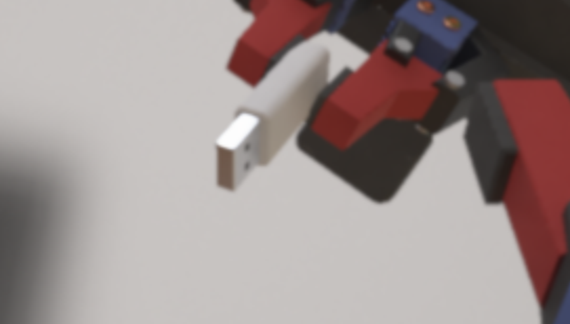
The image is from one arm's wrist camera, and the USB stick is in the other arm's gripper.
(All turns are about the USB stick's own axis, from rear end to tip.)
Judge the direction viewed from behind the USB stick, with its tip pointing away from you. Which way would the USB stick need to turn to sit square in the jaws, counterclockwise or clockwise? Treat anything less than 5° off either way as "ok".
counterclockwise

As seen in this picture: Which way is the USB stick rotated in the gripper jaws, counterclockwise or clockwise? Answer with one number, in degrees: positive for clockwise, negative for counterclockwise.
-19

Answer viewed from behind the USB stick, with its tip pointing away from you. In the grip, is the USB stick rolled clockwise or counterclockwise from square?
clockwise

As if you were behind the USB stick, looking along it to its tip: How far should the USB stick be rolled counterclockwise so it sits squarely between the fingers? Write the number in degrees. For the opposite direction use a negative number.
19
